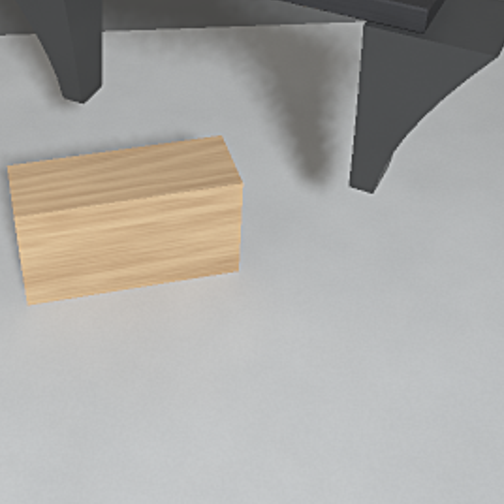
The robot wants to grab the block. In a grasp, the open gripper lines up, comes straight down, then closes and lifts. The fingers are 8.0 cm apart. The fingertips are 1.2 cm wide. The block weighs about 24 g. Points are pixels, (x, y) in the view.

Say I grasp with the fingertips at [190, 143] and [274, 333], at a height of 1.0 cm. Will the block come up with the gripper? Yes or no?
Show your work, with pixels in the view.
Way in: clear.
The fingers overlap it by 2.2 cm from their tips.
Width at the pads: 2.1 cm
Once gripped, the pads press on it head-on.
Weight: about 24 g
Center of mass: [125, 219], 2.8 cm horizontally from the middle of where it's gripped
The pads can hold that.
Answer: Yes
